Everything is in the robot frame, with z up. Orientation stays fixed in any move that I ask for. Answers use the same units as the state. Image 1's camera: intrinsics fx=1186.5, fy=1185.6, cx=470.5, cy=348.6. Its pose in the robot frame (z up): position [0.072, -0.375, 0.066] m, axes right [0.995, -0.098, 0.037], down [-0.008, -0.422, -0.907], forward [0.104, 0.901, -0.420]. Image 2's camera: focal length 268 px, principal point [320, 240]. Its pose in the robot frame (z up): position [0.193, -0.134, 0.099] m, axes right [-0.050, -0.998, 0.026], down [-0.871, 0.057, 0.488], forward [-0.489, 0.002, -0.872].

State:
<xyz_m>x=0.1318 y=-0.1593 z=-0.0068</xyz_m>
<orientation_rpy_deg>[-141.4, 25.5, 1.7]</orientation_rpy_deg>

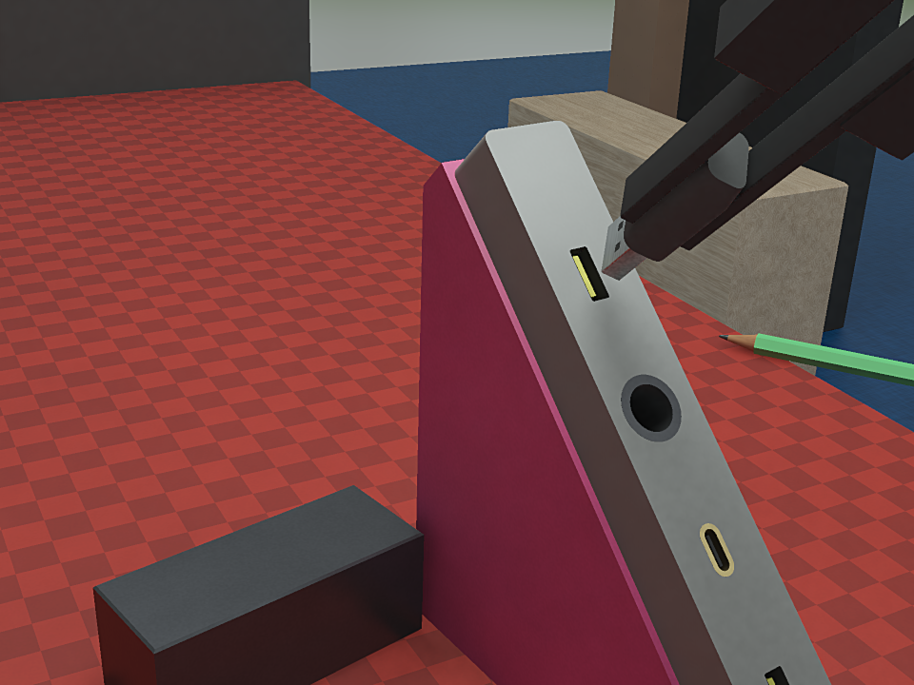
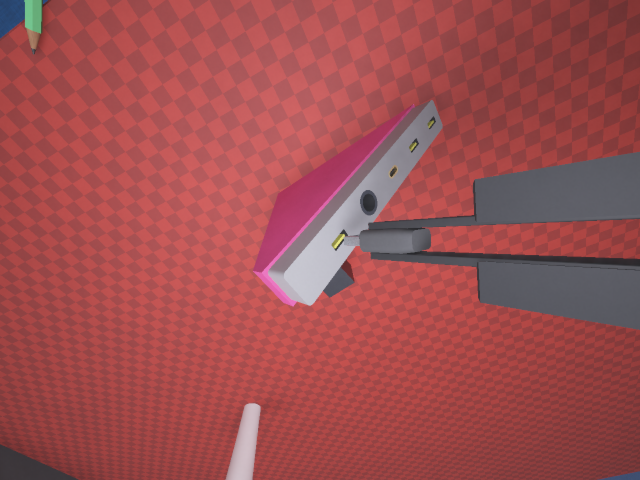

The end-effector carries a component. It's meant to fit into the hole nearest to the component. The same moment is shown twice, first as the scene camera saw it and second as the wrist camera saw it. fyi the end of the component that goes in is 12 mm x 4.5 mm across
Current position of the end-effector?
x=0.1318 y=-0.1593 z=-0.0068
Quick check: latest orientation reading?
[-141.4, 25.5, 1.7]
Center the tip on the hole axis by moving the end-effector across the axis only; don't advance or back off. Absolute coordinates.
x=0.1318 y=-0.1593 z=-0.0068
